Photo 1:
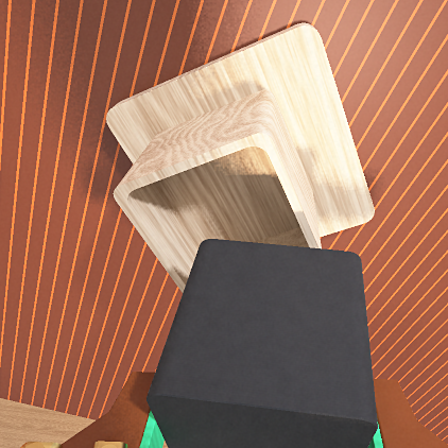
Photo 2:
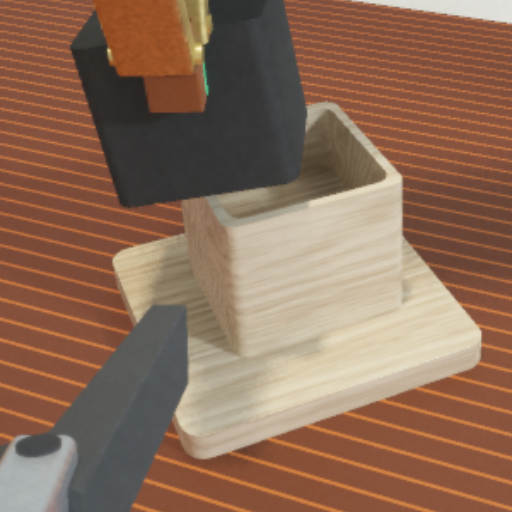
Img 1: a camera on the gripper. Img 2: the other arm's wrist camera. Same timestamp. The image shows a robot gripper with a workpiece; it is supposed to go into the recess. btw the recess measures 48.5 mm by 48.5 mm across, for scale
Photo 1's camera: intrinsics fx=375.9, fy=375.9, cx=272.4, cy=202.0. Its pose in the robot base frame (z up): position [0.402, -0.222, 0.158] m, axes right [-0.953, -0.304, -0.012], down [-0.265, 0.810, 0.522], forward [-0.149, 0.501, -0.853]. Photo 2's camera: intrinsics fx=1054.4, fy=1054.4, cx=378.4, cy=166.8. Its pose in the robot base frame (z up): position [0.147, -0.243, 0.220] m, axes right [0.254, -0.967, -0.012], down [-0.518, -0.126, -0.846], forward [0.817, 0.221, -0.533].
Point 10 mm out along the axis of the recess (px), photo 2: (281, 129)

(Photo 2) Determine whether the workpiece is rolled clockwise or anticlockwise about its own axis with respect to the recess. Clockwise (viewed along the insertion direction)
Clockwise

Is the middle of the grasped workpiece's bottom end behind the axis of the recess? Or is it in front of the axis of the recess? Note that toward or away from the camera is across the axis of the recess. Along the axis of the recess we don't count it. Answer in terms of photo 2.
In front

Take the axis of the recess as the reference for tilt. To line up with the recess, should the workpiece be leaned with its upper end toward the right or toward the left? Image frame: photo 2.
Its upper end should be leaned toward the right.

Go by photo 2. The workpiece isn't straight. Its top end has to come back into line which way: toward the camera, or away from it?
toward

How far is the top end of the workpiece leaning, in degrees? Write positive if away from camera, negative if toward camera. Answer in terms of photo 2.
+6°
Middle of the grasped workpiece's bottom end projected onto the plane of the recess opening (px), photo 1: (277, 267)
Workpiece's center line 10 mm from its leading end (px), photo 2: (210, 122)
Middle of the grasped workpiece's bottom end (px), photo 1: (277, 294)
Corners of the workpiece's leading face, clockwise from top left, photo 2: (150, 131), (308, 106), (299, 182), (116, 210)
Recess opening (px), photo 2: (283, 158)

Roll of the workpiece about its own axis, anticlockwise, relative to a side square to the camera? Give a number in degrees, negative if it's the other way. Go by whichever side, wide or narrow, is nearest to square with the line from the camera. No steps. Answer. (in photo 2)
-13
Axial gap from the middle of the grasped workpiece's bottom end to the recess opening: 13.1 mm
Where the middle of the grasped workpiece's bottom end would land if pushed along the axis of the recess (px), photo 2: (223, 194)
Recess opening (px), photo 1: (223, 229)
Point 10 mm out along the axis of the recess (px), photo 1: (219, 248)
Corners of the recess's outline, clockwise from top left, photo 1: (121, 194), (262, 141), (315, 261), (194, 297)

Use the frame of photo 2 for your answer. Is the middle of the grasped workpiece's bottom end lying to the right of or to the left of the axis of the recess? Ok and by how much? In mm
Left, 18.2 mm

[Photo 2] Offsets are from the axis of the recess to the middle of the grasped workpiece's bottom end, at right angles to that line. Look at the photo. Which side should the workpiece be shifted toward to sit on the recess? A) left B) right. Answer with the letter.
B
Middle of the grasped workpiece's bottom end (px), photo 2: (219, 154)
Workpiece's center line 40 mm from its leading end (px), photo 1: (261, 428)

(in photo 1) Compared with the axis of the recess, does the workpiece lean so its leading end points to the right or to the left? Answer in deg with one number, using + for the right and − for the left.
+4
